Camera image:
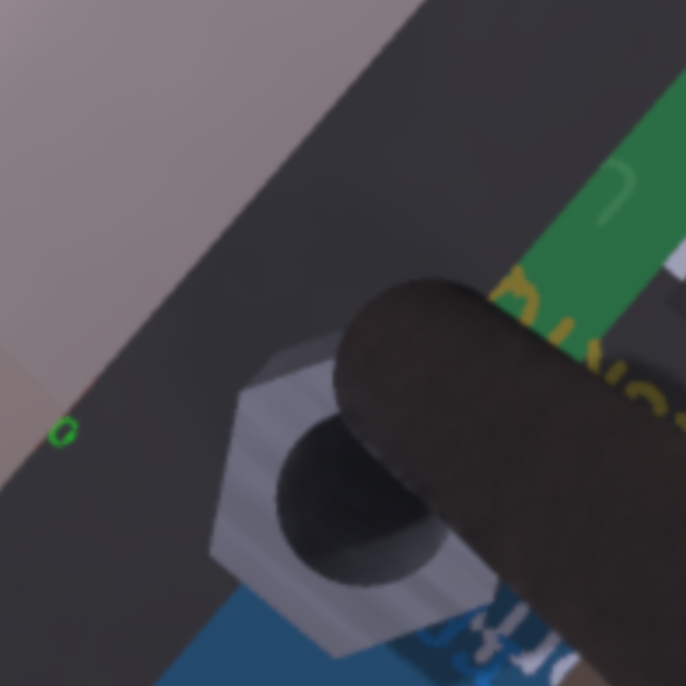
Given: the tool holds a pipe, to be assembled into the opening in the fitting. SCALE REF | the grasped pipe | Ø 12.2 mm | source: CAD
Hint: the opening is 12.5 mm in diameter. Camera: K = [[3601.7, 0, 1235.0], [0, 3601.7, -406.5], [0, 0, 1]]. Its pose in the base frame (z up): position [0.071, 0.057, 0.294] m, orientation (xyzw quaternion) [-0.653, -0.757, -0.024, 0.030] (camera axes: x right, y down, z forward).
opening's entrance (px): [367, 497]
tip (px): [425, 370]
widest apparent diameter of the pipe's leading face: 192 px
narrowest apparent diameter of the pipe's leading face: 174 px
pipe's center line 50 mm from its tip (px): [627, 536]
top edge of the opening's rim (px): [367, 407]
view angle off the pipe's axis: 16°
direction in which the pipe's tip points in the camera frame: [-0.42, 0.02, 0.91]
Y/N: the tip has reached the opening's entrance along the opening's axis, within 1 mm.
no
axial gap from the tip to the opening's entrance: 10.2 mm
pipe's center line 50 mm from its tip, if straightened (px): [285, 571]
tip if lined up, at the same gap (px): [341, 535]
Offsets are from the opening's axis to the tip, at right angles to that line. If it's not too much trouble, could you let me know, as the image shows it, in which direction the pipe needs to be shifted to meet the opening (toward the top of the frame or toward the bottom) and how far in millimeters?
Toward the bottom of the frame, 10.9 mm
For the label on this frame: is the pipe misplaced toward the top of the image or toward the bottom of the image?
Top
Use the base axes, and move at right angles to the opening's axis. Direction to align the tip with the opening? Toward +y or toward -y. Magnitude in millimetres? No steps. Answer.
-y, 3.8 mm
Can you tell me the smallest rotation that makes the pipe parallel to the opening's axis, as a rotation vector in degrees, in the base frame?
[20, 4, 0]
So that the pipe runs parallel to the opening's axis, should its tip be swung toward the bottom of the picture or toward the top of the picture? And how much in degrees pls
up, 1°
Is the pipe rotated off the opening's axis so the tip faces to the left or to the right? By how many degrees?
left, 21°
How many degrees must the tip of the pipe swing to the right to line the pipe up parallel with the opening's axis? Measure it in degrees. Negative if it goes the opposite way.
21
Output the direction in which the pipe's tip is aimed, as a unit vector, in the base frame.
[0.06, -0.35, -0.94]
